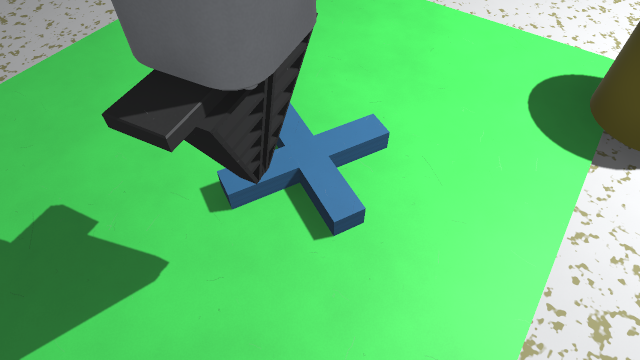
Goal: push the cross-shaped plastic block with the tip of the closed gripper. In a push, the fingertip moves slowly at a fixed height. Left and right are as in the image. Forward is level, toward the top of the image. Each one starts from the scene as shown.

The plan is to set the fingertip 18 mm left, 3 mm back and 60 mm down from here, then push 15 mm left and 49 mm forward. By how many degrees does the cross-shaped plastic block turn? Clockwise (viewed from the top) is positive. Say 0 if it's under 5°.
24

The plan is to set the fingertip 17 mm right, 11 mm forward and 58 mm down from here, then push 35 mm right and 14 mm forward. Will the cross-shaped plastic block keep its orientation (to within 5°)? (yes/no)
no

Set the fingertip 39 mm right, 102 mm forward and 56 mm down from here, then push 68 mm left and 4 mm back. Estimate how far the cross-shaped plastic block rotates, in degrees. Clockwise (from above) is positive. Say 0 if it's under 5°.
-32

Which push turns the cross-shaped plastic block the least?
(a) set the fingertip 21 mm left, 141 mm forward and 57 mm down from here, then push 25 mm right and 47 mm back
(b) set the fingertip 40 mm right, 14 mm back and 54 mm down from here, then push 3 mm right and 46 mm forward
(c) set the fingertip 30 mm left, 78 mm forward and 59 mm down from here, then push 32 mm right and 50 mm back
(a)

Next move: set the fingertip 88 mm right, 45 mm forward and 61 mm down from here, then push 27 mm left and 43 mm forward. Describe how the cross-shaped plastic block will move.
It slides, and turns counterclockwise by about 20° (seen from above).

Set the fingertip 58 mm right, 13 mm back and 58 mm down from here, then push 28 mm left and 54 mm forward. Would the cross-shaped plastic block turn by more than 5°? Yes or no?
No

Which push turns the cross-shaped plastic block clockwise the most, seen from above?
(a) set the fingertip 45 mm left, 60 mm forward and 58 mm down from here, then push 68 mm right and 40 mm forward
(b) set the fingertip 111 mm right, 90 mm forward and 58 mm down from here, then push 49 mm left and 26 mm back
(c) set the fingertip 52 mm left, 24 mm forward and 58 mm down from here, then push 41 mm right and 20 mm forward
(a)

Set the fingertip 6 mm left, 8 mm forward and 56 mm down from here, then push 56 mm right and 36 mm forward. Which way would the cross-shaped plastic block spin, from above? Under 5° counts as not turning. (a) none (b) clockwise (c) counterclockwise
c

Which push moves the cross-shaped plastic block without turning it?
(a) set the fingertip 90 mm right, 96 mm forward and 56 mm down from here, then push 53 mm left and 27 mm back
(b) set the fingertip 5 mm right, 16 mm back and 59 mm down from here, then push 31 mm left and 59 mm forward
(a)
